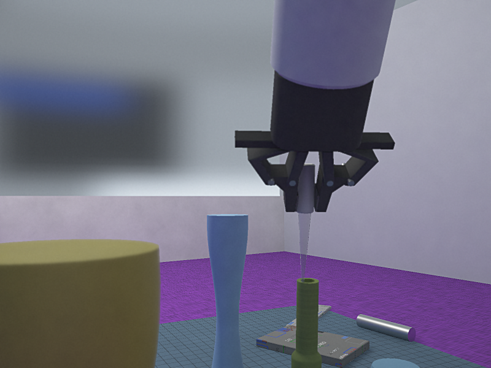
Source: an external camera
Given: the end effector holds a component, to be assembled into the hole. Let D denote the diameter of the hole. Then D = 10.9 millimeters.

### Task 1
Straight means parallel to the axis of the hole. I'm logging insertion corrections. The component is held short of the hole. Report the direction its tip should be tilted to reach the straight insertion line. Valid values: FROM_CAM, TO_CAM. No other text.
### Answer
TO_CAM
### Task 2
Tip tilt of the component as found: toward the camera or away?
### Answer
As found, the tip is tilted 3° away from the camera.
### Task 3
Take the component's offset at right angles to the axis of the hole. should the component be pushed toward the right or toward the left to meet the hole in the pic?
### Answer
toward the right
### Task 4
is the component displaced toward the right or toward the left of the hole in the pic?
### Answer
toward the left
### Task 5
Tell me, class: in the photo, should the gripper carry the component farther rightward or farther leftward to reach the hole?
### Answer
It should carry it farther rightward.
